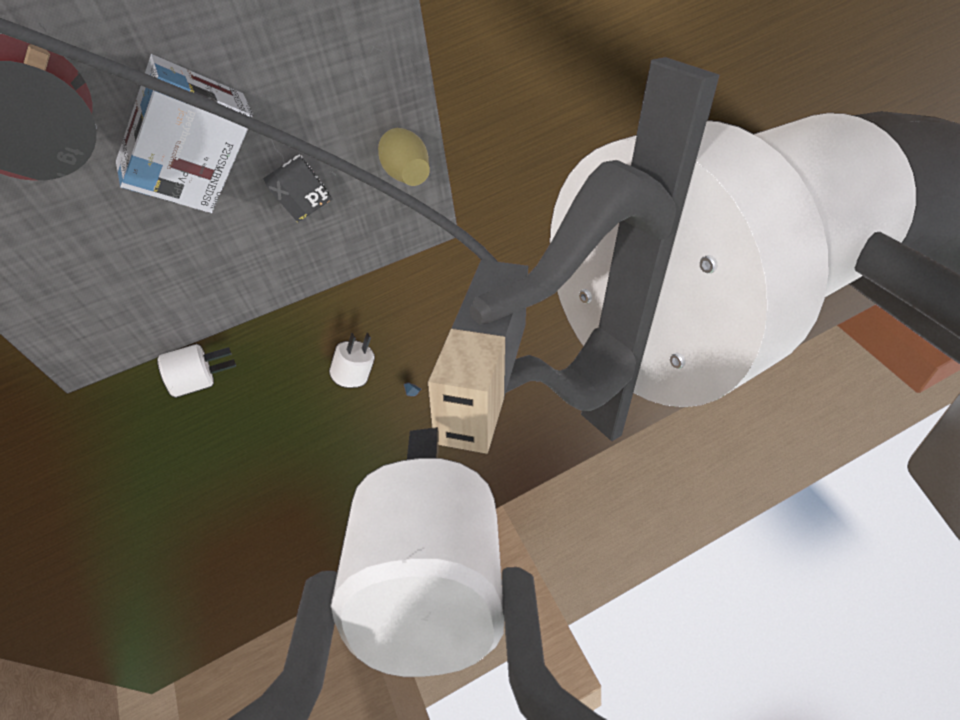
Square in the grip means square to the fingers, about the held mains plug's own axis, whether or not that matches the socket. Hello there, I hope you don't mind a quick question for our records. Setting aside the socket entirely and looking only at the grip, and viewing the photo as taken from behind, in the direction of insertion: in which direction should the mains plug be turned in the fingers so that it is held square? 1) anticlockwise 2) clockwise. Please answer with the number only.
2
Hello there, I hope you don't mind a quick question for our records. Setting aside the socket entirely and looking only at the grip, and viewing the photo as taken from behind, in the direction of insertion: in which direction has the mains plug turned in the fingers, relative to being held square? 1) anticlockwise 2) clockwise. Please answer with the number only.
1
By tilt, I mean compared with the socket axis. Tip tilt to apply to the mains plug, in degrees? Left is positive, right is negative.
-11°
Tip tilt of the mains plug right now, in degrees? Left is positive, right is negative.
+11°
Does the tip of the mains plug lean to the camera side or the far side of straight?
It leans to the far side, by 15°.
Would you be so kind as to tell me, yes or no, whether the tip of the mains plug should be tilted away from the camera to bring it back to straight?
No
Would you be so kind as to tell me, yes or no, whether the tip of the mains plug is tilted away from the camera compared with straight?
Yes
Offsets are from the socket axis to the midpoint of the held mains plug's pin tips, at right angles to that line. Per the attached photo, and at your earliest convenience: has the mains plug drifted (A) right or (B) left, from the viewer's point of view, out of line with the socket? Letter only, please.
B
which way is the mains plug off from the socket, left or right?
left
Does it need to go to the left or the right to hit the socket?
right
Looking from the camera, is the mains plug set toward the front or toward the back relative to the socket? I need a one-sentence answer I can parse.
It is set toward the back.
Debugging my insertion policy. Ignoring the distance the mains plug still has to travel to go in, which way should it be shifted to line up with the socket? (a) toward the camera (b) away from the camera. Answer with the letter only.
a
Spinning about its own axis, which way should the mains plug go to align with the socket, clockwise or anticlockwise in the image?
It should go clockwise.
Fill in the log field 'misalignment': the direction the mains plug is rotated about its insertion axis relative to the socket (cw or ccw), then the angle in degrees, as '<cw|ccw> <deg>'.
ccw 9
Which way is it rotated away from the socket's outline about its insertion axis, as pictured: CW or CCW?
CCW
